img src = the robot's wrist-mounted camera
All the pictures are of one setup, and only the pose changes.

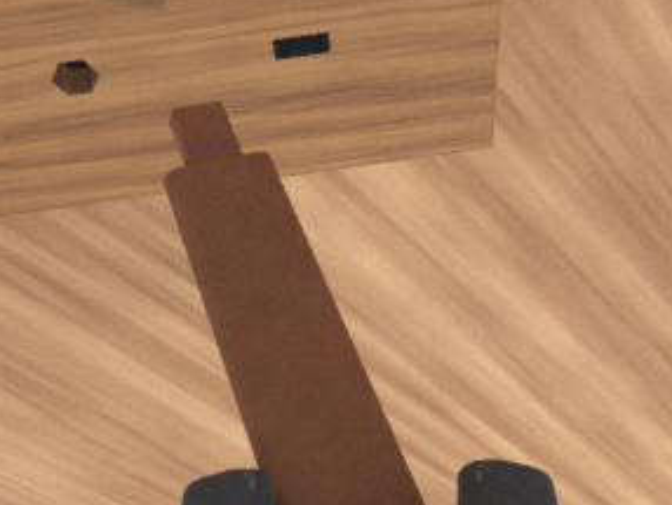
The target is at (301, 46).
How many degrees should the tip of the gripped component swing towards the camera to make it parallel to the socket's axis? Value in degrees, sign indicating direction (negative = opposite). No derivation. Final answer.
-18

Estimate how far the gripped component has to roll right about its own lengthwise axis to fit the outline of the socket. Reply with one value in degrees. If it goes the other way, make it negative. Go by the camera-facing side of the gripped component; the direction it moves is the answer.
-14

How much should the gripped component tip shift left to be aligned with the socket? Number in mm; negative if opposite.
-11.7

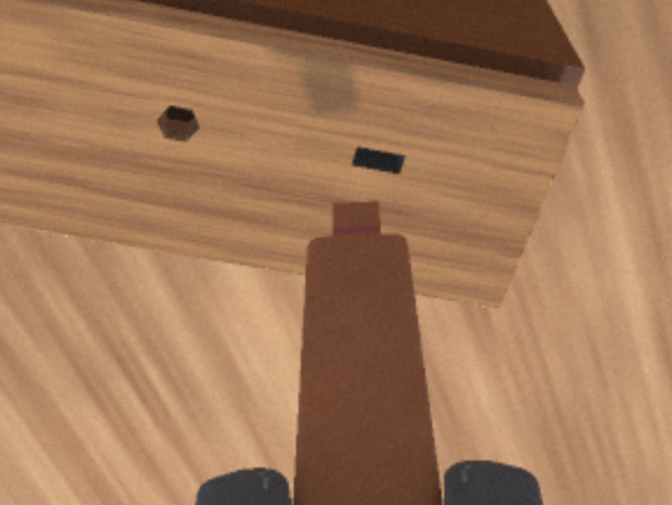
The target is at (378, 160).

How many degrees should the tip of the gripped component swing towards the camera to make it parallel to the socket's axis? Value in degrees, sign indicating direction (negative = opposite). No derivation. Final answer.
-1

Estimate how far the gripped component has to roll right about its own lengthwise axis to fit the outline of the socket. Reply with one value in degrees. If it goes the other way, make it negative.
18

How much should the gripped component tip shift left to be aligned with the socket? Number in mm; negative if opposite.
-3.3

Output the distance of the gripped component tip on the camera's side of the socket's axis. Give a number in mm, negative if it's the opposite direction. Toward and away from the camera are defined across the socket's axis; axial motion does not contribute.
-0.9

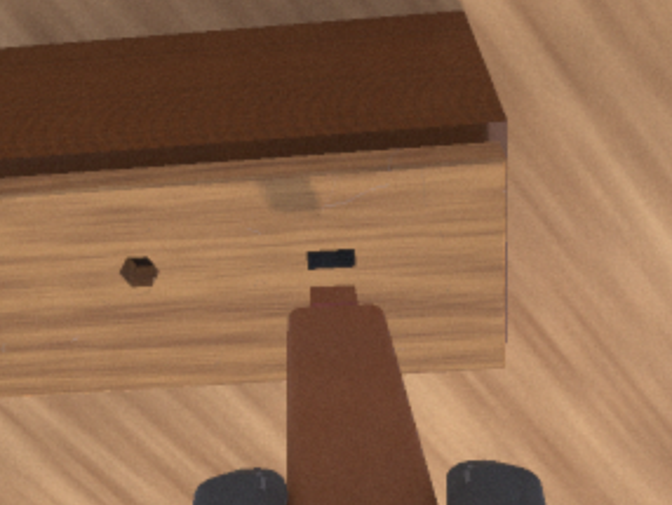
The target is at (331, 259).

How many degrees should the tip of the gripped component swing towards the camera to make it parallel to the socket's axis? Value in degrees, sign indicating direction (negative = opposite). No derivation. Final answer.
11

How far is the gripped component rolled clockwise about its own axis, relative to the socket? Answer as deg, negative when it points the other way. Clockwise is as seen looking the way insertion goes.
3

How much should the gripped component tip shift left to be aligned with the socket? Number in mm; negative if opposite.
0.0

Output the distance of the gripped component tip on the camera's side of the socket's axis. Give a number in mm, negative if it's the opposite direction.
0.1

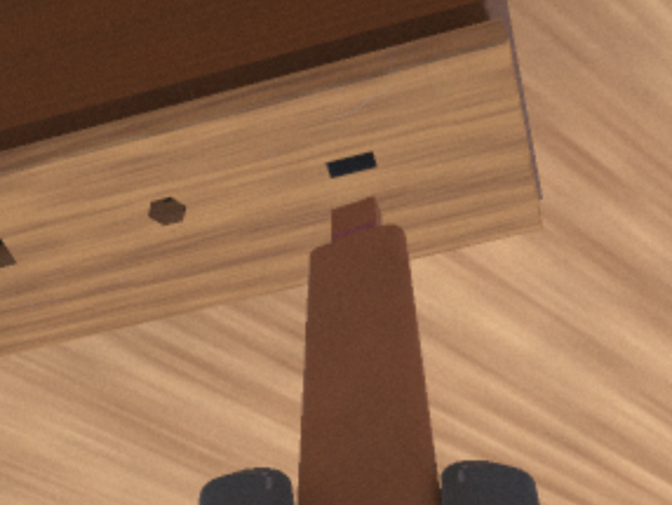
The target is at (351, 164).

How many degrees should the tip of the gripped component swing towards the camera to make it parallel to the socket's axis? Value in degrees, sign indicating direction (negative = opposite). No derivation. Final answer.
7

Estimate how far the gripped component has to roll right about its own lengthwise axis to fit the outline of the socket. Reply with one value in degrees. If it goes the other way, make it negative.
8

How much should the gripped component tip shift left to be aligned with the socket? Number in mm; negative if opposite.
-0.3

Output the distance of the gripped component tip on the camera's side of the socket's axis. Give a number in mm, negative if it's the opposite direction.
2.8

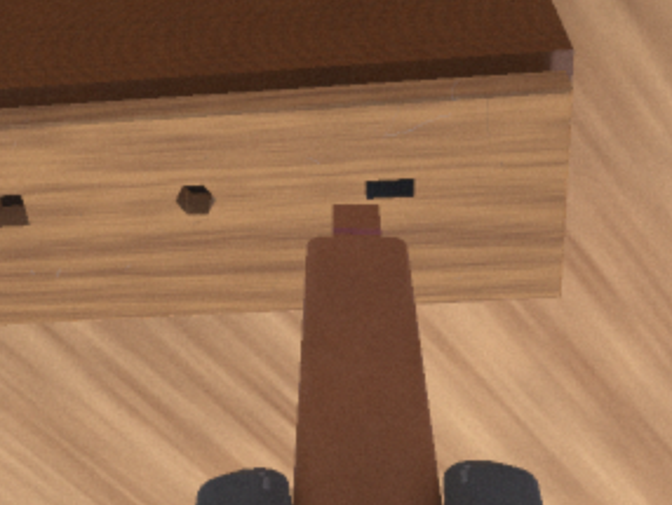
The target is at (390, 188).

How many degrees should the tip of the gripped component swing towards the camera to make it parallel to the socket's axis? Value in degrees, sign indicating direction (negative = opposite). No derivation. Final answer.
0

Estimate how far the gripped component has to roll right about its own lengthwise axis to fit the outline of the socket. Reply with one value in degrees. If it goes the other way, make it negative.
-5

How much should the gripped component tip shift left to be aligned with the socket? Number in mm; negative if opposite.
-4.2

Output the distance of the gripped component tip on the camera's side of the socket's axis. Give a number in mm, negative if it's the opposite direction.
3.7

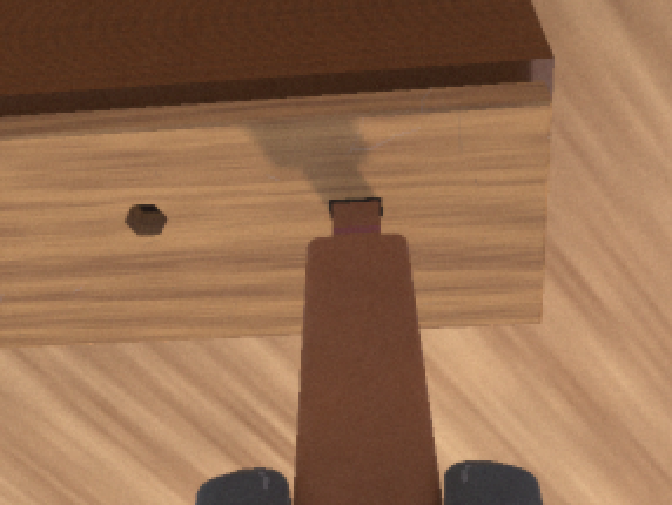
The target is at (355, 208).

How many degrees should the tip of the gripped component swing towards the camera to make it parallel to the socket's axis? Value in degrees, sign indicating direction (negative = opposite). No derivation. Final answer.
0

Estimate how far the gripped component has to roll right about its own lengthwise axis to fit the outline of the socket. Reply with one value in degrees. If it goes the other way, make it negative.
0

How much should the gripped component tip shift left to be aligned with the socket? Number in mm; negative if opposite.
0.0

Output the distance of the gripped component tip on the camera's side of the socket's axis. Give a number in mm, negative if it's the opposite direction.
0.0
